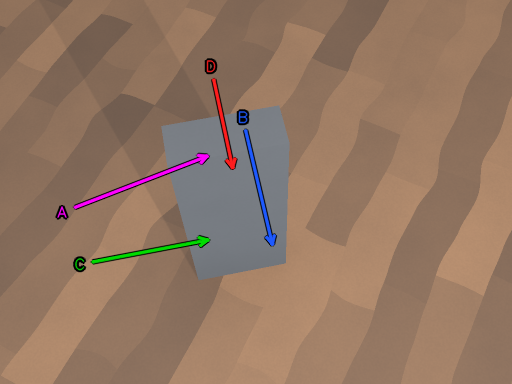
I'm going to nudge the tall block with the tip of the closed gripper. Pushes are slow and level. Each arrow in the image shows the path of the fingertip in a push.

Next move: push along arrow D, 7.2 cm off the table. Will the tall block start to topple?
Yes.

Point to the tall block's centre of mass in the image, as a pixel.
[233, 205]
